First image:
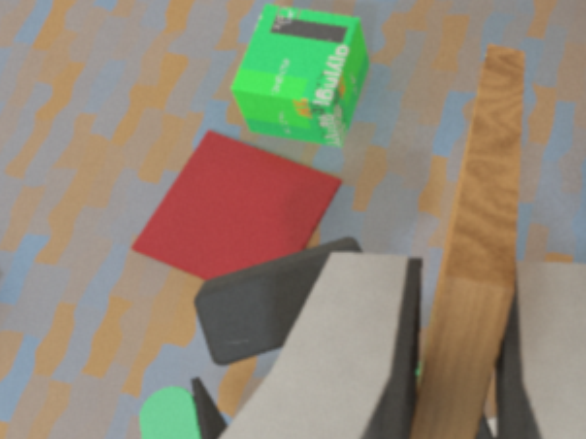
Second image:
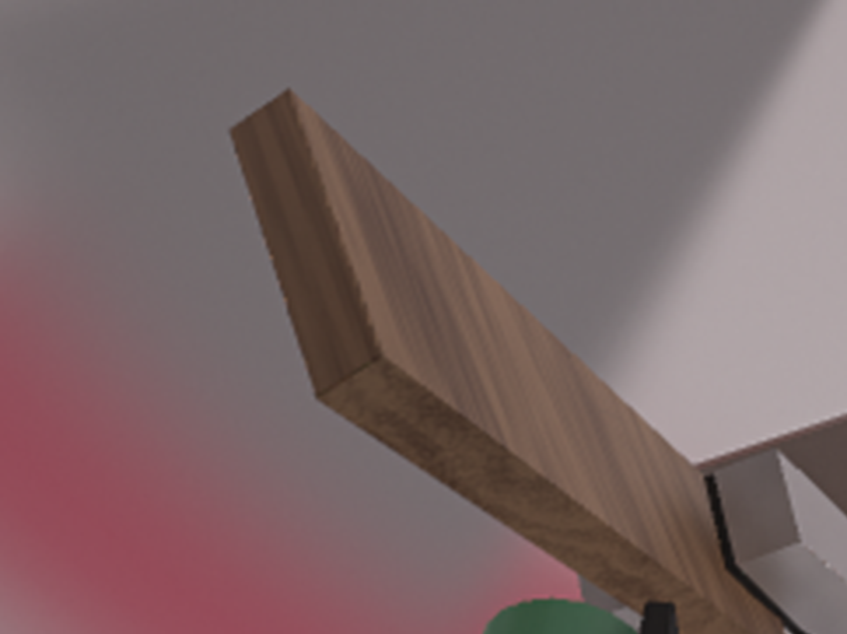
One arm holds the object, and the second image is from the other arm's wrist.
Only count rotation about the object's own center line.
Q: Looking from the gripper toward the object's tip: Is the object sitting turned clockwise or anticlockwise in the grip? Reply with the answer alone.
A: clockwise
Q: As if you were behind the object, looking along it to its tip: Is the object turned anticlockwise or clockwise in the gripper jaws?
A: clockwise
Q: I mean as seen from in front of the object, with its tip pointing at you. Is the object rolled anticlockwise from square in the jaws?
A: yes
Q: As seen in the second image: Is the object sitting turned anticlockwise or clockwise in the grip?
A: anticlockwise
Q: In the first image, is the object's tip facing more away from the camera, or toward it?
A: away
